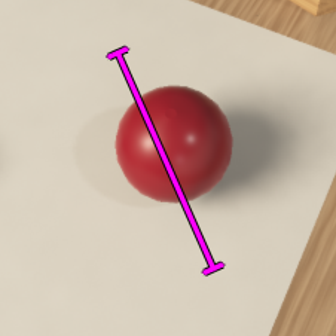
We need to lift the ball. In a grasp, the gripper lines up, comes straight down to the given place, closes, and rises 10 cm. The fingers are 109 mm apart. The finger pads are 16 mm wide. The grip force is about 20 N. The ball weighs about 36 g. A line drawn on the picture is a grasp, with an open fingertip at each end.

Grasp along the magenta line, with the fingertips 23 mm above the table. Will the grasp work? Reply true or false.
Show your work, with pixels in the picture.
Open fingertips: (117, 52) and (213, 268)
Way in: clear.
The fingers overlap it by 25 mm from their tips.
Width at the pads: 48 mm
Once gripped, the pads press on it head-on.
Weight: about 36 g
Center of mass: (174, 143), 6 mm horizontally from the middle of where it's gripped
The pads can hold that.
Answer: true
